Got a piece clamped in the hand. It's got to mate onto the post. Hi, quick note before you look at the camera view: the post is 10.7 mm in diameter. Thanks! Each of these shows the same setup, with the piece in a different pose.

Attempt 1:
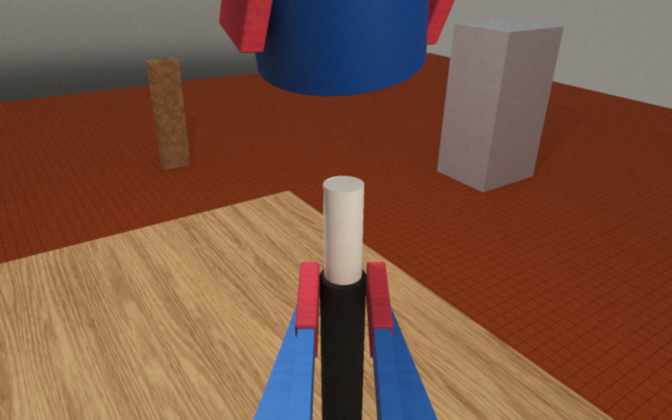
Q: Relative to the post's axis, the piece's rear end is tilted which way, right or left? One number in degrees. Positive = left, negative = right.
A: 3.7
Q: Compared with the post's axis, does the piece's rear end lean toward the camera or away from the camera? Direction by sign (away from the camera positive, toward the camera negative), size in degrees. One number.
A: -12.2
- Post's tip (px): [343, 183]
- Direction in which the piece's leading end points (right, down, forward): [0.07, 0.78, 0.62]

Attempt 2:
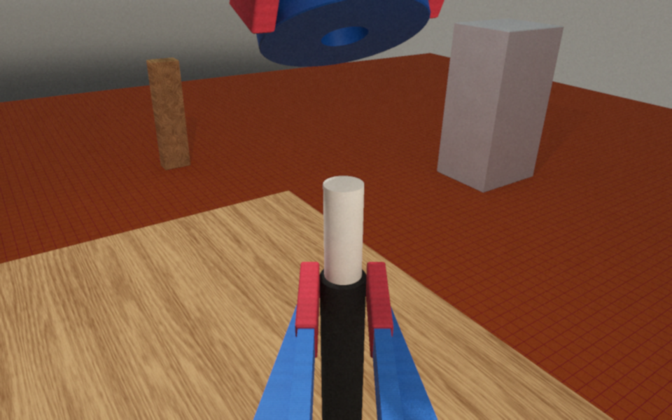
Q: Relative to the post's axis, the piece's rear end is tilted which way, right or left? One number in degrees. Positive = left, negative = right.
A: 11.3
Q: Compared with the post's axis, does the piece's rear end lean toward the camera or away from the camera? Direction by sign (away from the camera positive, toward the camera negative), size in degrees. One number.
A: 27.9
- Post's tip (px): [343, 183]
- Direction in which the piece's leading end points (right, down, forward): [0.19, 0.98, -0.03]

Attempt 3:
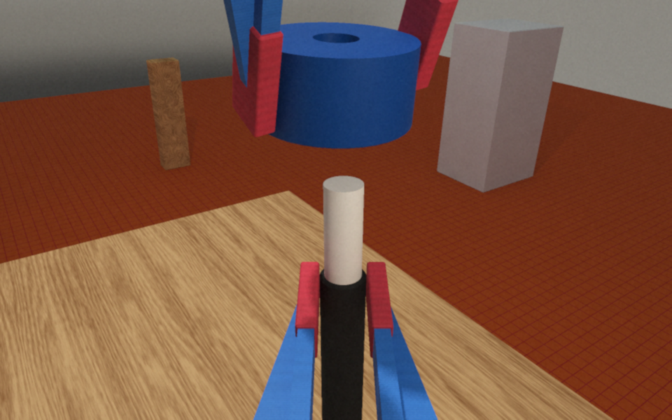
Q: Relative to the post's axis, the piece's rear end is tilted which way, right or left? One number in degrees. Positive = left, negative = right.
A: -2.1
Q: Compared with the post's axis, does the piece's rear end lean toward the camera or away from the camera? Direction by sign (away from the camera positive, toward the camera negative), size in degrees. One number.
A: -3.2
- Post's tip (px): [343, 183]
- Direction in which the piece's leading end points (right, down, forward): [-0.04, 0.87, 0.50]

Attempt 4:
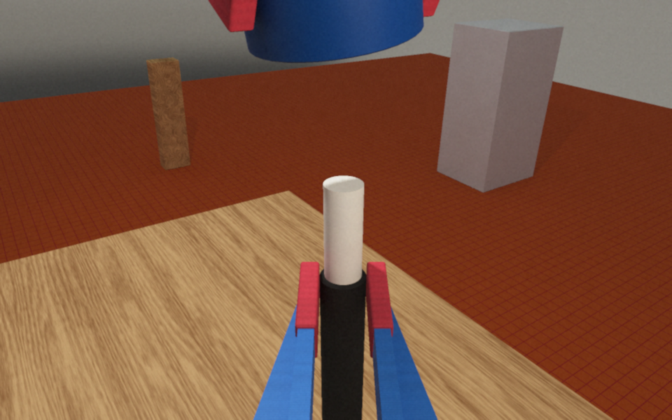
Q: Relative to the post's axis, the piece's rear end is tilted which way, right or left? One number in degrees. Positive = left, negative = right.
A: 7.3
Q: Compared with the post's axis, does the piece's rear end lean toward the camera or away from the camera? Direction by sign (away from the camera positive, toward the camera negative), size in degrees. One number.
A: -6.0
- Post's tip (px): [343, 183]
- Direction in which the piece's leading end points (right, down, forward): [0.13, 0.84, 0.53]
